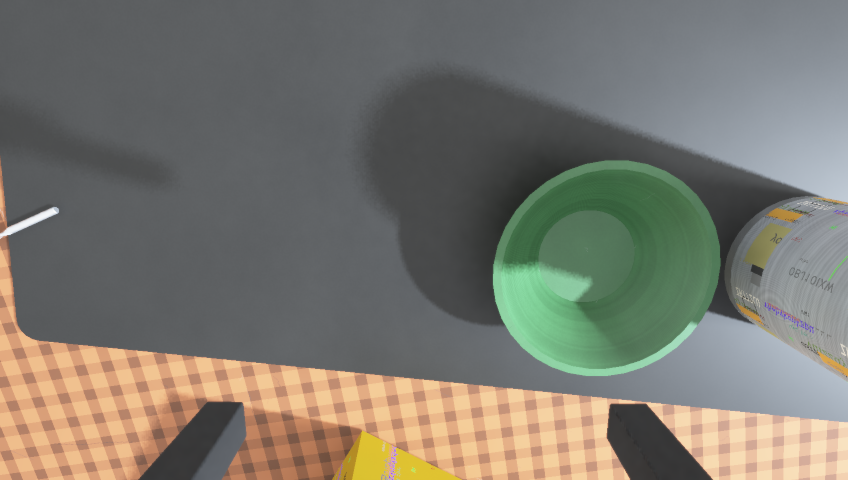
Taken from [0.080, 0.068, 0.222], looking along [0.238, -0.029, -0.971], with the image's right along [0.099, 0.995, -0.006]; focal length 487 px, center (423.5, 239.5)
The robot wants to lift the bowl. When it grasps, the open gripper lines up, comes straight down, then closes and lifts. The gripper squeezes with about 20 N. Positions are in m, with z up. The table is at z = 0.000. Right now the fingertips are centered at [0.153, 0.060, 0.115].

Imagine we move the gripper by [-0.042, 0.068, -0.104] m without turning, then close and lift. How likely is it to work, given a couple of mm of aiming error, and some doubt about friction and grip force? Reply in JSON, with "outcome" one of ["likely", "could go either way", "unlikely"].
{"outcome": "unlikely"}

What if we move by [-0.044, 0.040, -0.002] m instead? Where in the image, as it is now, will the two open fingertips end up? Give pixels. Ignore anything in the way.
[383, 231] and [779, 232]

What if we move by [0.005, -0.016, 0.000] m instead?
[187, 441] and [544, 443]

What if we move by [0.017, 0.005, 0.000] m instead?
[278, 474] and [630, 476]

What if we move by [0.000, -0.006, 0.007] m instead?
[209, 439] and [593, 441]

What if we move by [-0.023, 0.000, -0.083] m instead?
[309, 245] and [532, 246]

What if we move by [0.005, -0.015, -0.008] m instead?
[203, 423] and [540, 424]

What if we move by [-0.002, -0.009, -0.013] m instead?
[228, 388] and [557, 389]

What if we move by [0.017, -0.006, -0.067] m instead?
[300, 357] and [530, 357]
